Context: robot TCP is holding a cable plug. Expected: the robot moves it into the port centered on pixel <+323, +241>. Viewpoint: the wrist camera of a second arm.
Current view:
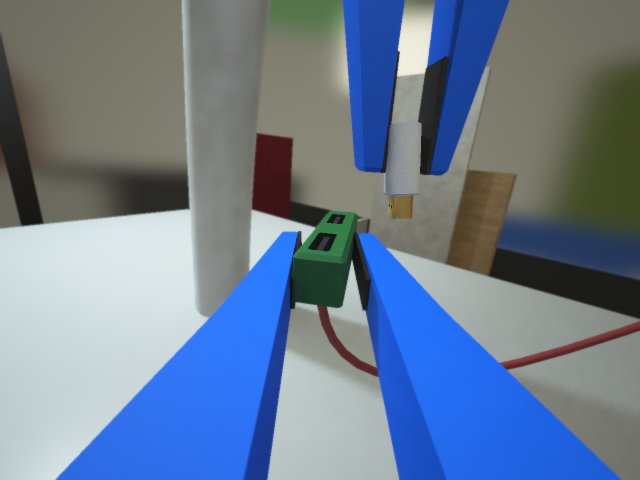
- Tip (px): (399, 216)
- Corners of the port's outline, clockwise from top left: (319, 232), (337, 234), (329, 251), (307, 249)
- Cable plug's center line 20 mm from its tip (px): (400, 162)
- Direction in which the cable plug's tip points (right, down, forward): [0.03, 0.98, 0.19]
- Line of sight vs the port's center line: 73°

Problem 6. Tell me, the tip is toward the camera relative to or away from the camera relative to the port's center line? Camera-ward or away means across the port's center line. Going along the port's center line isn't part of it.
Away

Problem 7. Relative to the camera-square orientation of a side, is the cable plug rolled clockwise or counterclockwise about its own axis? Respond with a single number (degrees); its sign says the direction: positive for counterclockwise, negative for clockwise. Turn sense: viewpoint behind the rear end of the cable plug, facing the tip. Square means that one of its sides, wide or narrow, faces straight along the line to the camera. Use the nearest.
7

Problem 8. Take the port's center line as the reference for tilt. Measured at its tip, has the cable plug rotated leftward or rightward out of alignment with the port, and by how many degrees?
Rightward, 6°

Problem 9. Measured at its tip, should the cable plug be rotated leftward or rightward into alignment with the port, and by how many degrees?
Leftward, 6°

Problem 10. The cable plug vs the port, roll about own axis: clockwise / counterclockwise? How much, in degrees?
Counterclockwise, 1°

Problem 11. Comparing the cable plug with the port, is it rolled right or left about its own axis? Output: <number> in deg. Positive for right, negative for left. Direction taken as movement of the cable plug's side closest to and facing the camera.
1

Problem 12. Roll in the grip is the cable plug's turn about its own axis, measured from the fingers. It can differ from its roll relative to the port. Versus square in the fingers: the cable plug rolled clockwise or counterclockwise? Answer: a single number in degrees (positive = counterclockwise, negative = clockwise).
-17

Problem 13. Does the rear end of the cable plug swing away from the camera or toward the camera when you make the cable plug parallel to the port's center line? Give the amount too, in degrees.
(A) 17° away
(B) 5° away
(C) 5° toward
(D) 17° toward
C

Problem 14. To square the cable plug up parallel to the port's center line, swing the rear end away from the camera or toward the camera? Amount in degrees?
Toward, 5°
